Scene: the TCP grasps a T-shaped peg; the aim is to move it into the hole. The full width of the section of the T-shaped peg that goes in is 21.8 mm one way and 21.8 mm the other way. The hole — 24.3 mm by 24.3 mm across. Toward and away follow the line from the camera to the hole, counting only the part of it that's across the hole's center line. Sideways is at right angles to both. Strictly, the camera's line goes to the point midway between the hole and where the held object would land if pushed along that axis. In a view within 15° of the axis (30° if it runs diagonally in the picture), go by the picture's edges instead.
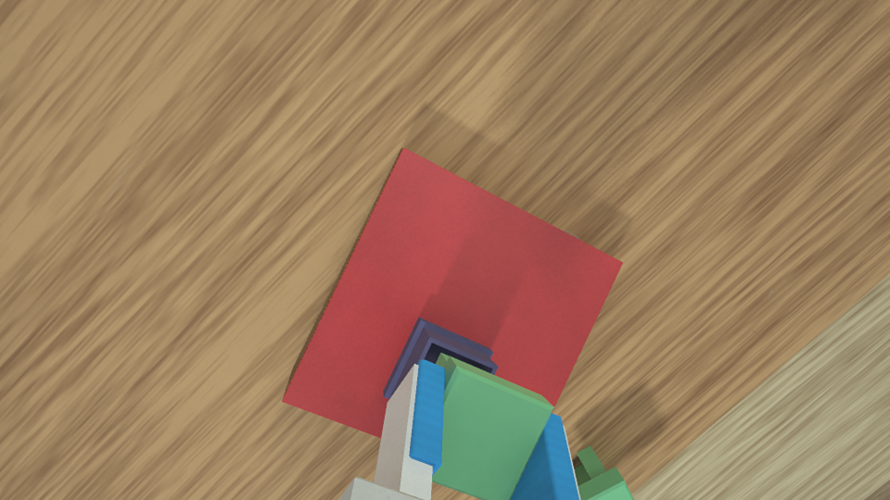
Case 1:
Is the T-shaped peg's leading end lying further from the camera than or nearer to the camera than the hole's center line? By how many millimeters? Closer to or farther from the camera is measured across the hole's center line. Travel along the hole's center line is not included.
Nearer, 0.2 mm

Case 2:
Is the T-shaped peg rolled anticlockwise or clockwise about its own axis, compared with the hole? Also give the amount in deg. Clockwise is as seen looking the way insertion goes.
0°
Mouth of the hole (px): (447,387)
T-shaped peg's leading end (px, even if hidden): (455,394)
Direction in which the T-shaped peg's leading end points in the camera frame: [-0.20, -0.09, 0.98]
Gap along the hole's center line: 7.9 mm
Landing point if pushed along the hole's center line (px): (450,385)
